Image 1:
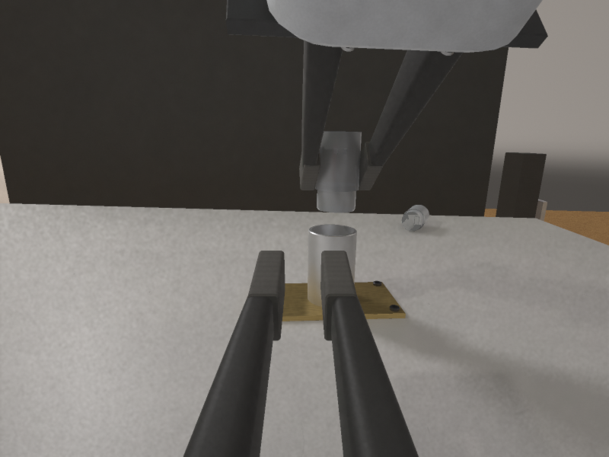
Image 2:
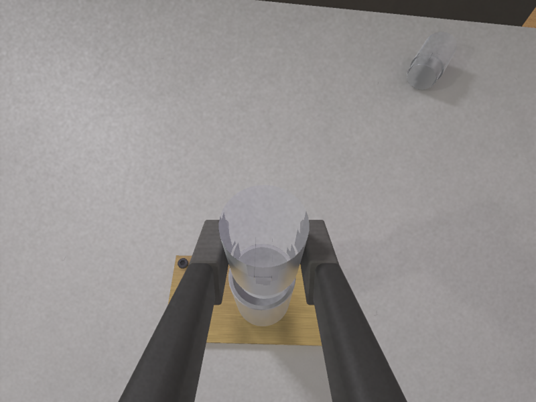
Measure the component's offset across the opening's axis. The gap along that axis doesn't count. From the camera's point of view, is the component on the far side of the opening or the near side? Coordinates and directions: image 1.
The near side

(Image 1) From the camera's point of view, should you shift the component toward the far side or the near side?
The far side

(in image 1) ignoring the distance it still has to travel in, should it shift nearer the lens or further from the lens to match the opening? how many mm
further from the lens, 1.8 mm

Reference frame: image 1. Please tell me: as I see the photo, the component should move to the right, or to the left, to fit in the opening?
To the left

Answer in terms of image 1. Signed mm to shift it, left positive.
1.6 mm
